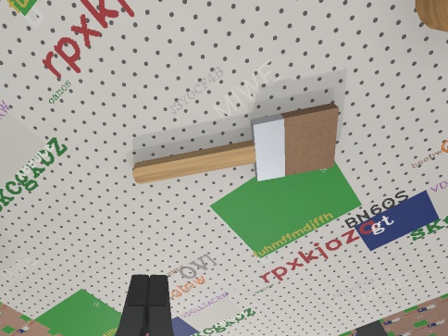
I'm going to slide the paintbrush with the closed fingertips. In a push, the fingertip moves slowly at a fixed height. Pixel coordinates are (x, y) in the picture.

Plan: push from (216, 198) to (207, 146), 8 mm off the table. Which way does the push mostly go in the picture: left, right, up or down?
up

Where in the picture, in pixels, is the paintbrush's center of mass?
(255, 151)

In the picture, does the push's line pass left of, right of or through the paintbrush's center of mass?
Left of it

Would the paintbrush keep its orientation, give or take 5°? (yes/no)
no
